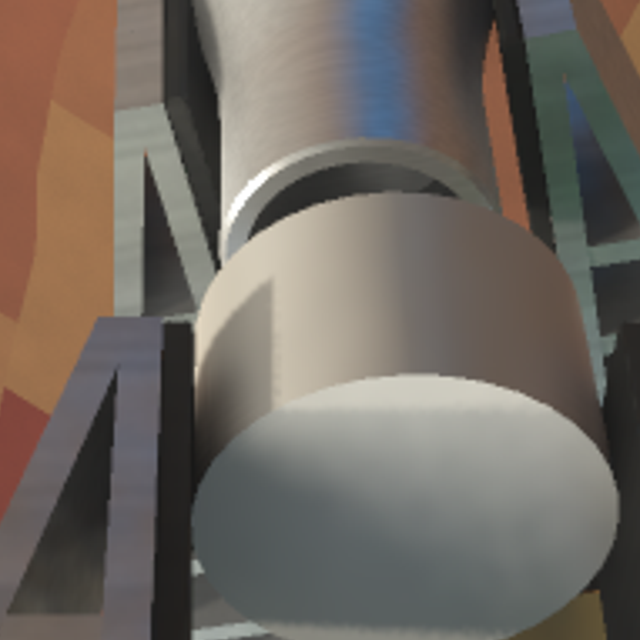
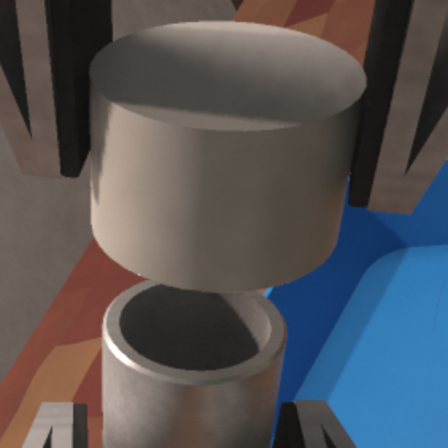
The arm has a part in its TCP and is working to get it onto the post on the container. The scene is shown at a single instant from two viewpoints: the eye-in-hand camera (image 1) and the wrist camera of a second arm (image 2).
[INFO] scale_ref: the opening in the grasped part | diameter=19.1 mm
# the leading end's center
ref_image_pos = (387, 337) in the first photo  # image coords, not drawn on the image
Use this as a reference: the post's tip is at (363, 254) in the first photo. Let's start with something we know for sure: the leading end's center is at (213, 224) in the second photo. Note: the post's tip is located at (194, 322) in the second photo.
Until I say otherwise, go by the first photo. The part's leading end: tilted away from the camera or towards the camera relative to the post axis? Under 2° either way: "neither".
neither

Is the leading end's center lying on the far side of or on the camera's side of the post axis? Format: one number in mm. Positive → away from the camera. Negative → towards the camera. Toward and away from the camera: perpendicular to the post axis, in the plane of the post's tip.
-2.0

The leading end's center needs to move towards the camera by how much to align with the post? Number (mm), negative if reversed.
-2.0

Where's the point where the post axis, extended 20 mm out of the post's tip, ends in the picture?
(381, 490)

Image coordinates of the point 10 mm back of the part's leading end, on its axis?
(398, 463)

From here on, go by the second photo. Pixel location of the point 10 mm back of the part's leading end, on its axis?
(221, 122)

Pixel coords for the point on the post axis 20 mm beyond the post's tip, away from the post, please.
(209, 131)

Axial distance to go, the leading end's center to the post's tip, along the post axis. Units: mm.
9.9 mm

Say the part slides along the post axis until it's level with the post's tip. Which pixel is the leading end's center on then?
(206, 311)

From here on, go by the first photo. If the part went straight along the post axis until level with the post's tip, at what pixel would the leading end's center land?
(378, 229)

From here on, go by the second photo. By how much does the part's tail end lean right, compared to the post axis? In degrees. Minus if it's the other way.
0
